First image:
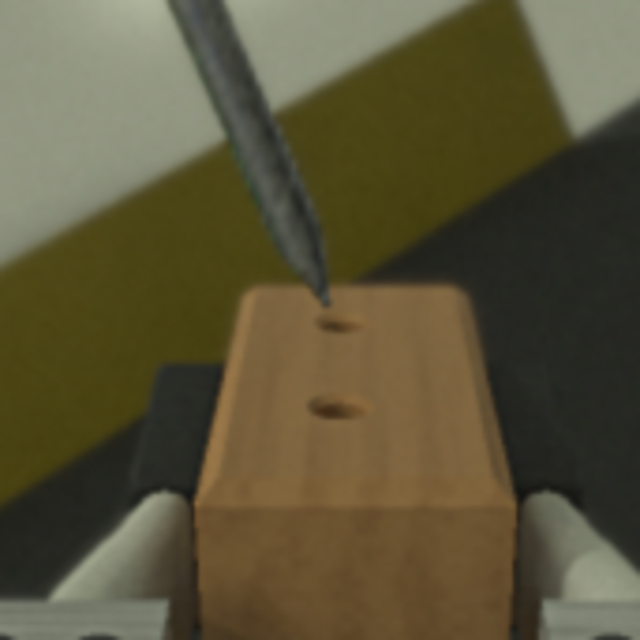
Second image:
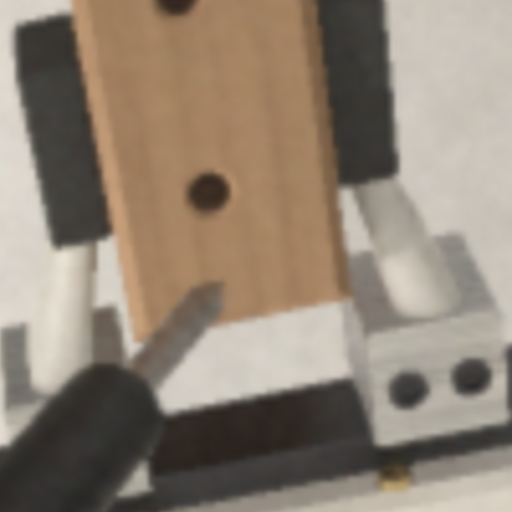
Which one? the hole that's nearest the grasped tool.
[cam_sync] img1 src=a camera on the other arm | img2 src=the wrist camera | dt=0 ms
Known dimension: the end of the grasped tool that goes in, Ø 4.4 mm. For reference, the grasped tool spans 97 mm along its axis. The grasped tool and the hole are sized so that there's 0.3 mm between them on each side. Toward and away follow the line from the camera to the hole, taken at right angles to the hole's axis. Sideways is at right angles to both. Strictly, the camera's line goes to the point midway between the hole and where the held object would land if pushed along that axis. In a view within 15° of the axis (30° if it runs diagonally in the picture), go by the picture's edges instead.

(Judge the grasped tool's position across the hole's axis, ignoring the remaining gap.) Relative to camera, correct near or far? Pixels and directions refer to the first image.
Far

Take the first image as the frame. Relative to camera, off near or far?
Near

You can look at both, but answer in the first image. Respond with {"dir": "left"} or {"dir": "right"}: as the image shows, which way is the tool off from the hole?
{"dir": "left"}

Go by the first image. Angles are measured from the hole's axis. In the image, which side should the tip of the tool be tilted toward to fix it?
Left

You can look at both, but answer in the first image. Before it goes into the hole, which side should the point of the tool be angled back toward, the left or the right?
It should be angled back toward the left.
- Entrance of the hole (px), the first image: (340, 406)
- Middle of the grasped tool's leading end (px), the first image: (327, 306)
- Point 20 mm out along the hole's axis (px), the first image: (338, 199)
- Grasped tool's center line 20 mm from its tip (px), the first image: (233, 88)
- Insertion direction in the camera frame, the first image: [0.00, 0.90, 0.43]
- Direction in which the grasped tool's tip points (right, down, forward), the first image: [0.38, 0.85, 0.38]
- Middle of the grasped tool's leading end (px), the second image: (221, 282)
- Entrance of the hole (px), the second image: (210, 194)
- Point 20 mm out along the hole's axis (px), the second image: (226, 243)
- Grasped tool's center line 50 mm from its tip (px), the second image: (68, 464)
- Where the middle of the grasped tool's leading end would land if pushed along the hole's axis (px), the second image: (211, 251)
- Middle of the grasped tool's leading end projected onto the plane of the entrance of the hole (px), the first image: (328, 435)
